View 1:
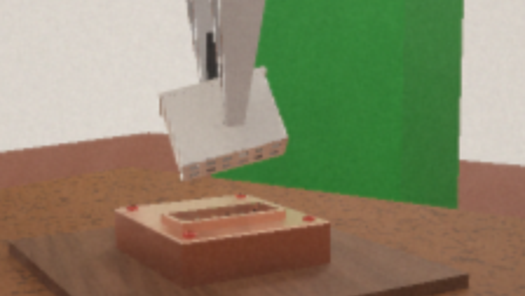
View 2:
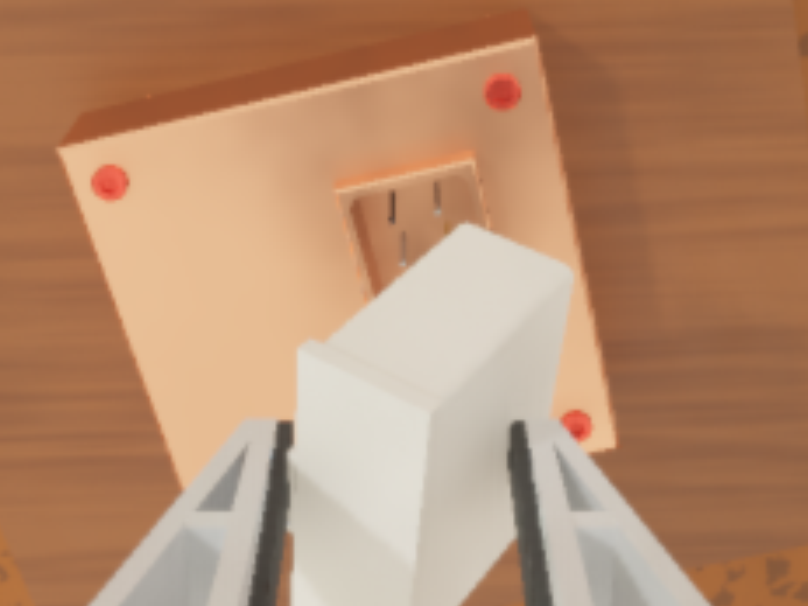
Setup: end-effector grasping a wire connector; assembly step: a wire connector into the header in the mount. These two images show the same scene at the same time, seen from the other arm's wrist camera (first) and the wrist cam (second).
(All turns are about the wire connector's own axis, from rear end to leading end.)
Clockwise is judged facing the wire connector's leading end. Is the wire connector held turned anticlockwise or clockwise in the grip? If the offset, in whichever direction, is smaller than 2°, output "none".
Anticlockwise
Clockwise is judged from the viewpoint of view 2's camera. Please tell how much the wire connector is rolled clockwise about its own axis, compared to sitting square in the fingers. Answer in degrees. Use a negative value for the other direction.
4.1
